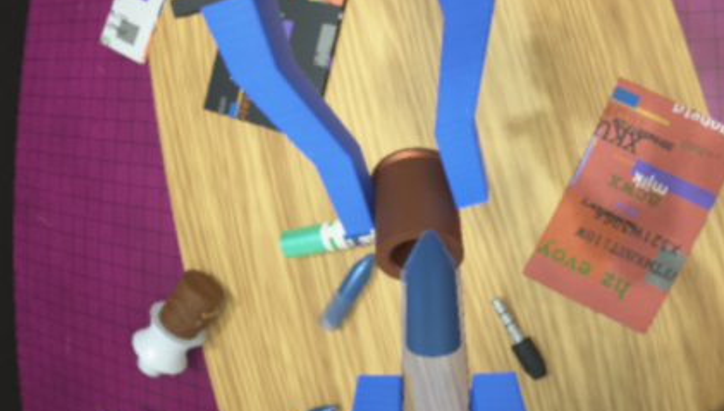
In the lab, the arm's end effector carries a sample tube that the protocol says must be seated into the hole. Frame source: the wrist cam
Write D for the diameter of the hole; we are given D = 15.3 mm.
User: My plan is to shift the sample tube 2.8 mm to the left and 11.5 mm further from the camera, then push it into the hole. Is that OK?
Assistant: Yes. It's already straight, so go ahead.
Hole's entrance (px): [419, 257]
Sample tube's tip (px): [429, 233]
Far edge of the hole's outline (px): [420, 274]
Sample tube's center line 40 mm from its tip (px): [435, 374]
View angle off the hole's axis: 53°
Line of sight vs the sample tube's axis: 51°
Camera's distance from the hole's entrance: 17.7 cm
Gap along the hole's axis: 1.2 mm
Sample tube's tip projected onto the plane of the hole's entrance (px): [429, 230]
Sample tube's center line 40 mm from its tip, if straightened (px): [438, 374]
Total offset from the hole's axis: 11.9 mm
